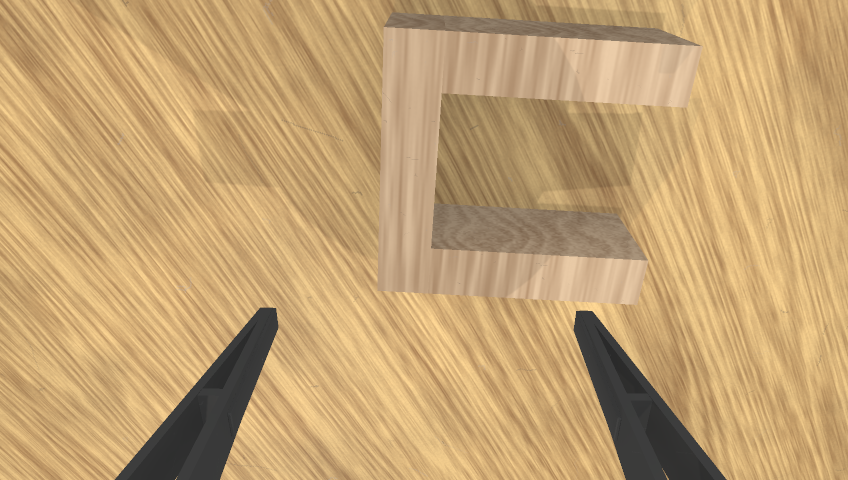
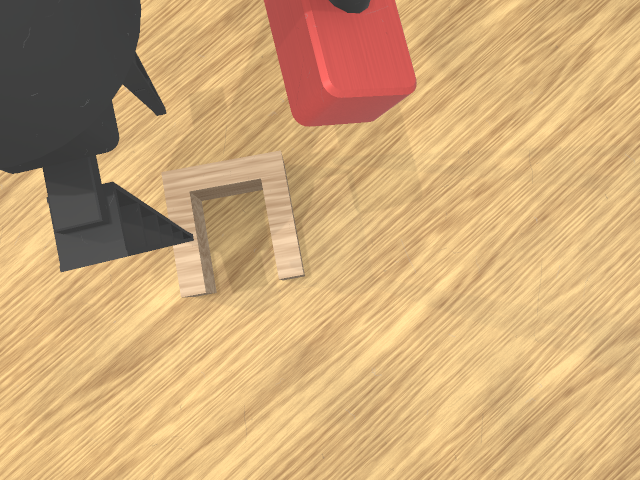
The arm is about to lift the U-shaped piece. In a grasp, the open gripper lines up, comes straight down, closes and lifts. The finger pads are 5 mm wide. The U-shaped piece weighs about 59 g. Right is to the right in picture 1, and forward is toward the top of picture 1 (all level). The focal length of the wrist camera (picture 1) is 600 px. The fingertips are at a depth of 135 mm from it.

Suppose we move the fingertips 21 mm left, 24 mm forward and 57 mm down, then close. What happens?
It's held firmly, and lifts cleanly.
